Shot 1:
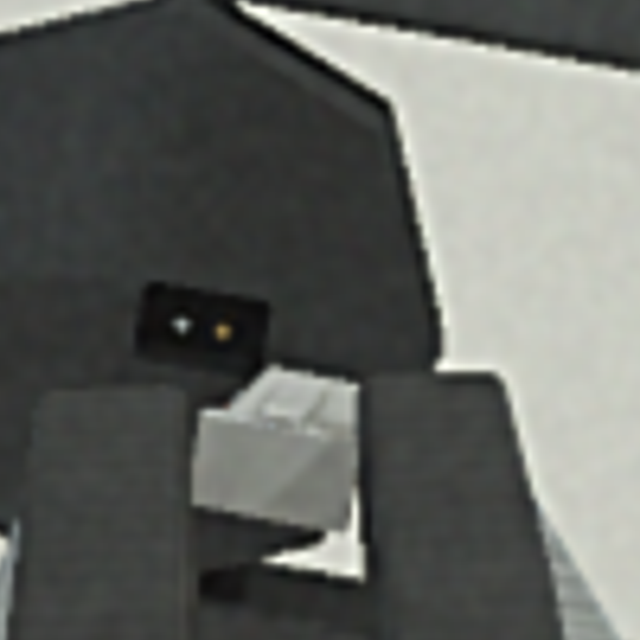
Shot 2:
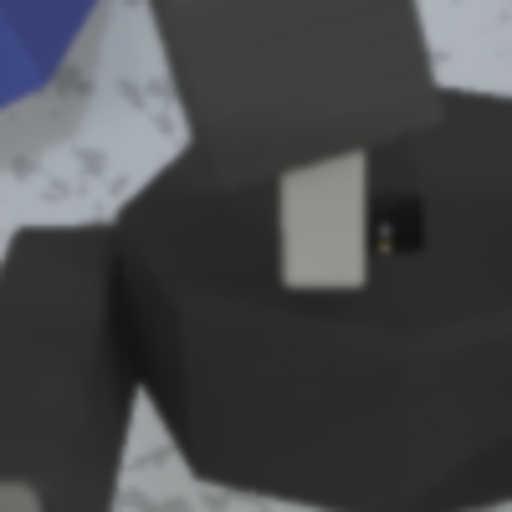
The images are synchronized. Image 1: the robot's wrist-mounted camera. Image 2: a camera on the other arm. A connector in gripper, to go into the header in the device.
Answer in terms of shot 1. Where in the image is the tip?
(322, 414)

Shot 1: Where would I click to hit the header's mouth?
(201, 330)

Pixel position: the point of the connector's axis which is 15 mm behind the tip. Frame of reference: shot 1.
(287, 456)

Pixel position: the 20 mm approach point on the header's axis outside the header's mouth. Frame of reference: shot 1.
(179, 385)

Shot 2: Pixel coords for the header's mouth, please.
(384, 222)

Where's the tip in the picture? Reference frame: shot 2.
(325, 263)

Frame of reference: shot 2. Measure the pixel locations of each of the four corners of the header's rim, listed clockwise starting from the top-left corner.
(346, 193), (422, 192), (425, 252), (344, 253)

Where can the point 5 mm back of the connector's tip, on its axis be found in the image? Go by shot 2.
(323, 198)

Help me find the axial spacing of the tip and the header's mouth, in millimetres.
2 mm

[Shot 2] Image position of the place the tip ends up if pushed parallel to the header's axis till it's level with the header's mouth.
(326, 287)

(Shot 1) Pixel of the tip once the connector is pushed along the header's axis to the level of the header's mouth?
(322, 409)

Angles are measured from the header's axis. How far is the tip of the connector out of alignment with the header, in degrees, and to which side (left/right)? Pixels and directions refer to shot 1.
7 degrees, right

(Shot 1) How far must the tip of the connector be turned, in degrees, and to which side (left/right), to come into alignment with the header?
7 degrees, left

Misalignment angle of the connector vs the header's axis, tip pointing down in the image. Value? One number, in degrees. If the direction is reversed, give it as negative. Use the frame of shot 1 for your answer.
1

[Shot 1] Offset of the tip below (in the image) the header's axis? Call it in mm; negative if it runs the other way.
6

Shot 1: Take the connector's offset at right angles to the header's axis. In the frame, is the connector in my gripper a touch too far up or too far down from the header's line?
down

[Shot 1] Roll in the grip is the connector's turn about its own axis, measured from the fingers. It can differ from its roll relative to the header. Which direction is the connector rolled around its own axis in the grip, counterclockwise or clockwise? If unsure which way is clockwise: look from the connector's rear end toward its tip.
clockwise

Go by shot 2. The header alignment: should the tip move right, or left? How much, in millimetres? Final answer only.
right, 4 mm

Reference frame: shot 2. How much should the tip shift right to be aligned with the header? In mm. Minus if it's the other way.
4
